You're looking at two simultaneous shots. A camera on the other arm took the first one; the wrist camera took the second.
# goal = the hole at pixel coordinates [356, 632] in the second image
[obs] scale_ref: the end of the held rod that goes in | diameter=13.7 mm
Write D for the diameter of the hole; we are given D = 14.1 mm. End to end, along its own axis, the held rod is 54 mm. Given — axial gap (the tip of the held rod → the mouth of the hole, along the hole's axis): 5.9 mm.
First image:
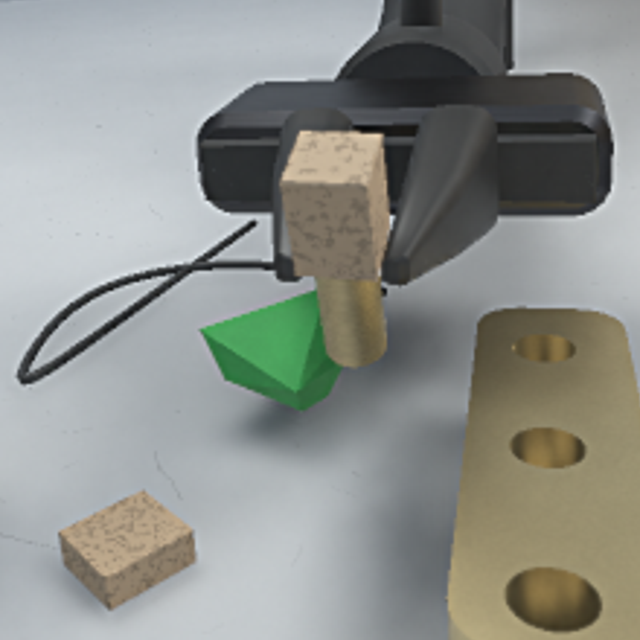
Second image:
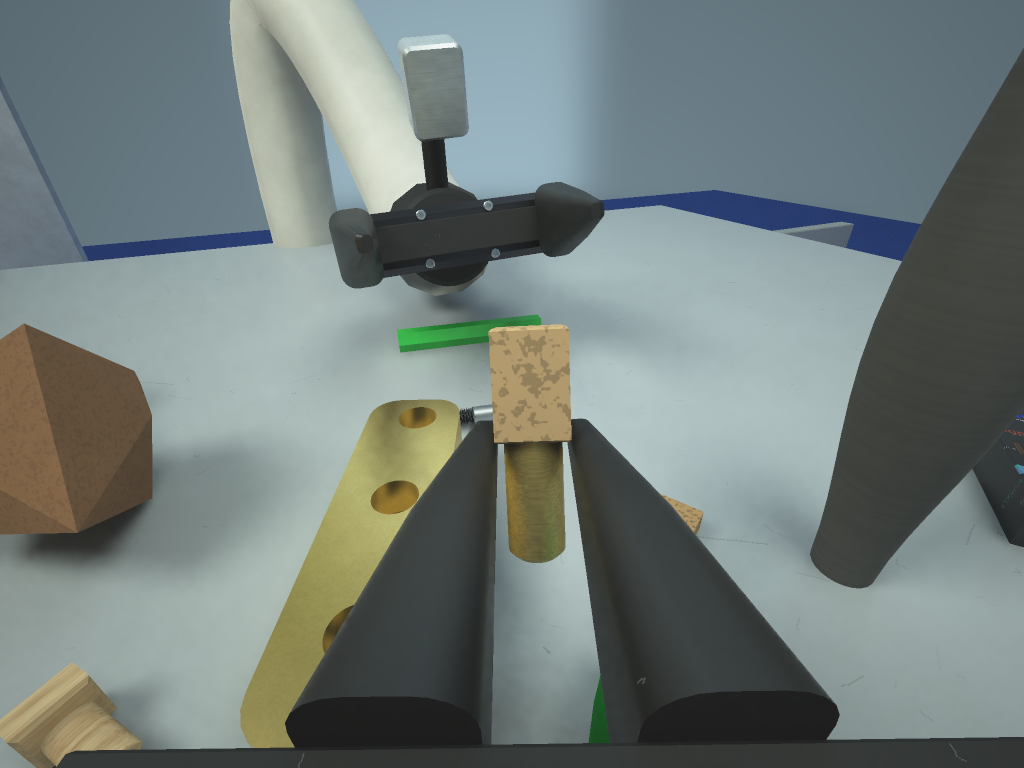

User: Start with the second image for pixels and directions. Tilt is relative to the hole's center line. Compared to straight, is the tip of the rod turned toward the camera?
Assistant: Yes
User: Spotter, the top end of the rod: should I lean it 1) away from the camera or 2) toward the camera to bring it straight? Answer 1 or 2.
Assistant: 2
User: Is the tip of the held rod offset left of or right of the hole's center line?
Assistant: Right
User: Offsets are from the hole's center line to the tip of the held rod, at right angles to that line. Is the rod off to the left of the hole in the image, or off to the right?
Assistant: It's off to the right.
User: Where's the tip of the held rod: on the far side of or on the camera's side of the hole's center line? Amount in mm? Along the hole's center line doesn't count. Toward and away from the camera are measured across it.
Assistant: 7 mm to the far side
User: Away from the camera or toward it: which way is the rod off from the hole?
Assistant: away
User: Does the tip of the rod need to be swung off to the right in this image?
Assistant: Yes.
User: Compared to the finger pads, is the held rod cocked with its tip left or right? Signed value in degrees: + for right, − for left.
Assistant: 1.5
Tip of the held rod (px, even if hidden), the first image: (356, 348)
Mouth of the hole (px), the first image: (544, 347)
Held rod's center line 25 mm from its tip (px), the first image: (346, 267)
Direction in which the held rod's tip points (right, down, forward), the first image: [0.15, 0.78, 0.61]
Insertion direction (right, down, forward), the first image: [0.08, 0.96, 0.28]
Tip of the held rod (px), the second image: (537, 551)
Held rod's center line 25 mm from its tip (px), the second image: (533, 451)
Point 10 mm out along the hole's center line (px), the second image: (347, 603)
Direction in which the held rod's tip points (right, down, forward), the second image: [0.04, 0.99, 0.15]
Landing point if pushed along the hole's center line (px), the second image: (537, 567)
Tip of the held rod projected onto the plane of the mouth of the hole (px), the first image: (358, 371)
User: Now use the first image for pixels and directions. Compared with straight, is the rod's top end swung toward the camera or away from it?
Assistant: The top end is swung toward the camera.
